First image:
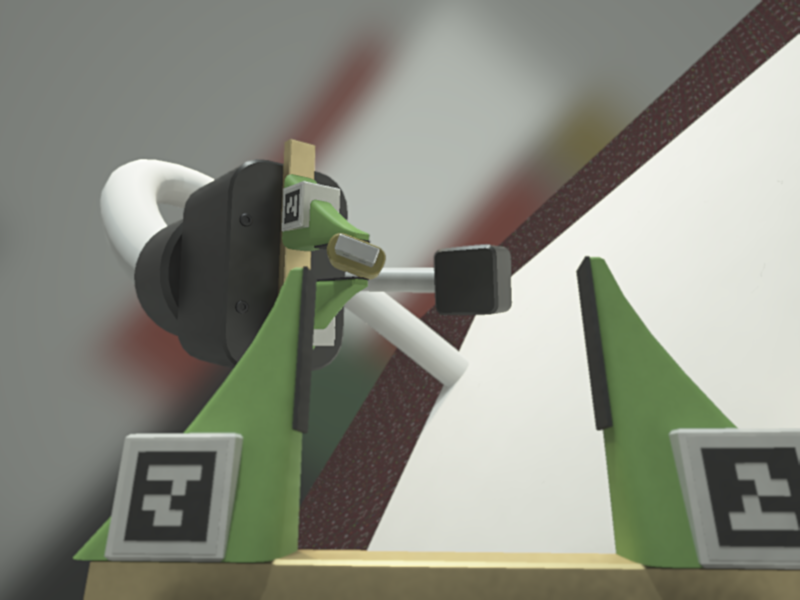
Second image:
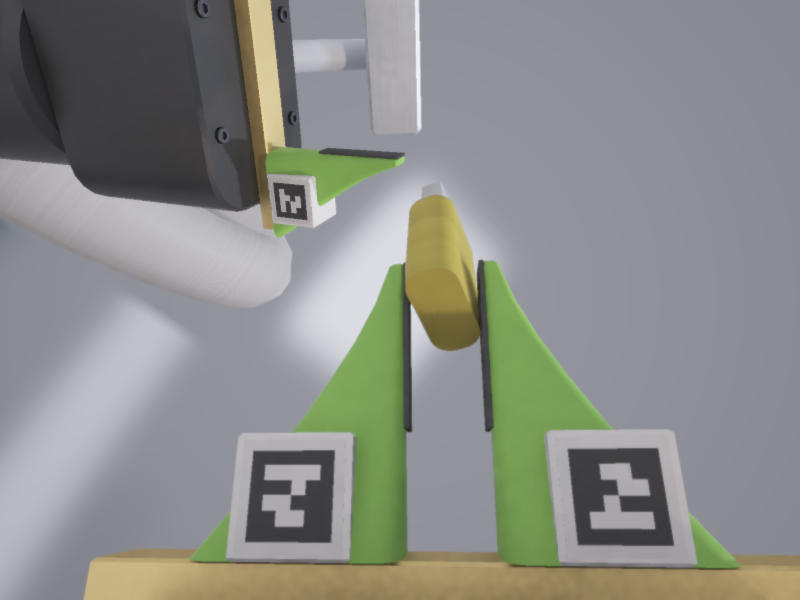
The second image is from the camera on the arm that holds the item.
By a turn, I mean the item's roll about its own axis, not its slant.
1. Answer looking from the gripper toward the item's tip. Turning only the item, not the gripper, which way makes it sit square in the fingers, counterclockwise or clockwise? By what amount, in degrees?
Clockwise, 18.4 degrees
